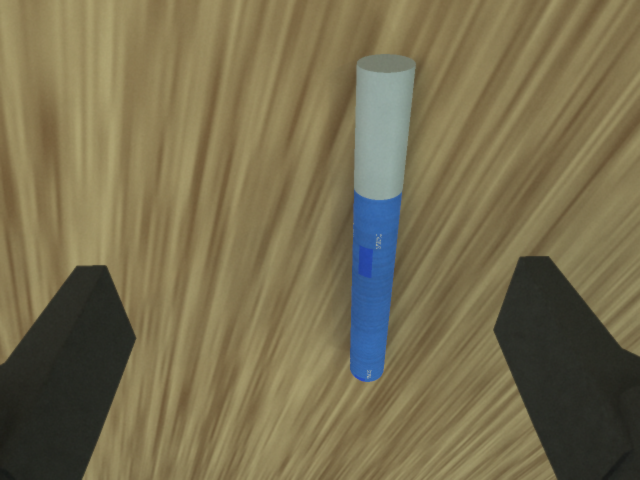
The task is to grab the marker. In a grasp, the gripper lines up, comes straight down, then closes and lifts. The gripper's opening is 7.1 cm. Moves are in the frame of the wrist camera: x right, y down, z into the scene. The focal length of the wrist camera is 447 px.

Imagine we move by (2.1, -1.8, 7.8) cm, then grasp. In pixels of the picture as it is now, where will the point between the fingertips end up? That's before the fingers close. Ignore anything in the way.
(376, 221)

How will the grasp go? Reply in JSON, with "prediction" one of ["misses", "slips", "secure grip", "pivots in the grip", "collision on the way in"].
{"prediction": "secure grip"}

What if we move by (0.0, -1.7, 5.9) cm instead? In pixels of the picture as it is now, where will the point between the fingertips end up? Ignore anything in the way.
(317, 222)

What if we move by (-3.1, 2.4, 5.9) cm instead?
(218, 351)
